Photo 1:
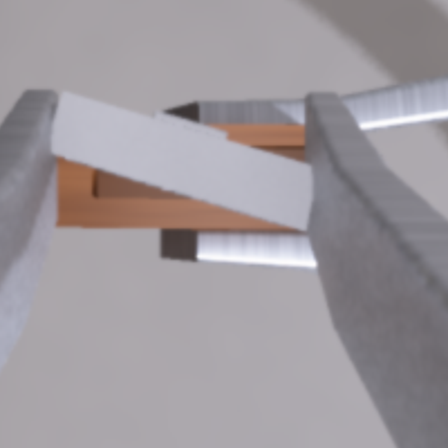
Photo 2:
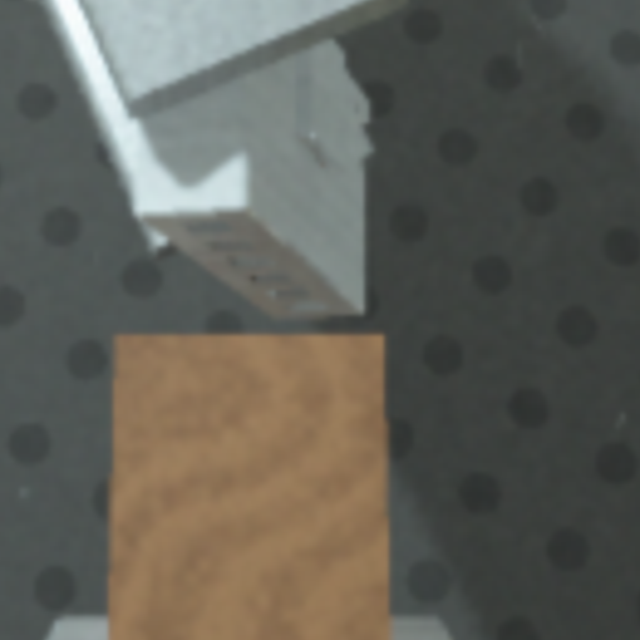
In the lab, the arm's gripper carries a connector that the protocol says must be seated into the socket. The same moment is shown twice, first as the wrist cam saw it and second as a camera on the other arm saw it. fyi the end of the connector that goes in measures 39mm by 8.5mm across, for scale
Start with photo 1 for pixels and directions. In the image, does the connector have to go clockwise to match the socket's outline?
No.

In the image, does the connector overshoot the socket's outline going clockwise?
Yes.

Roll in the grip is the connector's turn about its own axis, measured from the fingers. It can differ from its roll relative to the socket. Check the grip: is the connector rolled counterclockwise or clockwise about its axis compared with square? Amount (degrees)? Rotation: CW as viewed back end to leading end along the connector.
Clockwise, 15 degrees

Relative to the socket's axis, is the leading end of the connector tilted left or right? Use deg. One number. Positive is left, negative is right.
+3

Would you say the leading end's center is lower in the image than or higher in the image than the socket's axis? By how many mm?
Higher, 0.4 mm

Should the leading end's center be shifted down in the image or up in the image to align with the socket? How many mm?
Down, 0.4 mm

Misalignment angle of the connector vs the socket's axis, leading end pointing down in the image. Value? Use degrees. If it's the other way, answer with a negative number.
0

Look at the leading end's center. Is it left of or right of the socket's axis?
Left

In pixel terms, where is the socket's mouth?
(202, 171)

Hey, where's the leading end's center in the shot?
(180, 166)

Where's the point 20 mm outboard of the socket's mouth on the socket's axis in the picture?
(198, 166)

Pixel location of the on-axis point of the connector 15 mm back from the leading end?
(180, 160)

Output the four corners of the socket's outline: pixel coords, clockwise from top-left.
(93, 144), (311, 145), (314, 200), (91, 198)

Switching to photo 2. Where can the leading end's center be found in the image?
(261, 270)

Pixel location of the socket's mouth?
(257, 406)

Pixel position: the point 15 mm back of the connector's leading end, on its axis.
(261, 87)

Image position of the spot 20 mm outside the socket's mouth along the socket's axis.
(256, 152)

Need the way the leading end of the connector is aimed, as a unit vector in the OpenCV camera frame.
[0.00, 0.93, -0.35]

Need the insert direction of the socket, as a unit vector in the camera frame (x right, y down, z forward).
[0.00, 0.92, -0.40]

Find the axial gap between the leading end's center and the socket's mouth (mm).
11.3 mm

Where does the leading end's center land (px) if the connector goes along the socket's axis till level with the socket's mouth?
(261, 415)

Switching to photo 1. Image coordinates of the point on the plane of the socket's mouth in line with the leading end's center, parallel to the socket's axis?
(183, 169)
